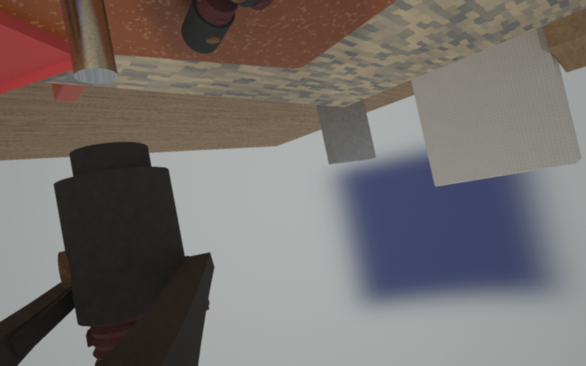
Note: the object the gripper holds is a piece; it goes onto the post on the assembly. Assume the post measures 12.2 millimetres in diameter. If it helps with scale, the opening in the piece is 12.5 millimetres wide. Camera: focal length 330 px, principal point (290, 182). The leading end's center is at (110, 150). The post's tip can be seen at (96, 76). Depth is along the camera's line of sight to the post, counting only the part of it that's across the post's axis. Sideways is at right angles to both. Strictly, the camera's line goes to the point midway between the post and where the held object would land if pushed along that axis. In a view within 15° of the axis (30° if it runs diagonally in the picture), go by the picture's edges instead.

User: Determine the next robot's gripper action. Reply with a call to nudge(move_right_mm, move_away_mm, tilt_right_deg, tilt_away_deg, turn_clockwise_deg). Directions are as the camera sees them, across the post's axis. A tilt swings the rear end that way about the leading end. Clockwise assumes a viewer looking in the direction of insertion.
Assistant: nudge(0.0, 0.1, 0, 0, 0)
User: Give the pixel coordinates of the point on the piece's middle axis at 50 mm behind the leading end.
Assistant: (139, 309)
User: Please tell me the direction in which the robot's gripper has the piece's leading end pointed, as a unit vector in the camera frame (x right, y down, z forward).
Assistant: [-0.20, -0.98, 0.04]
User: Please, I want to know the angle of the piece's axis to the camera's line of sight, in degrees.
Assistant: 78°
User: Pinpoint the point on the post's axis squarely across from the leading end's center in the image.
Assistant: (110, 150)
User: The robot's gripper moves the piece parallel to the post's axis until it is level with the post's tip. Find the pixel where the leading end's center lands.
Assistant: (96, 76)
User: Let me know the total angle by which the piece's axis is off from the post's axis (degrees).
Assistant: 0°
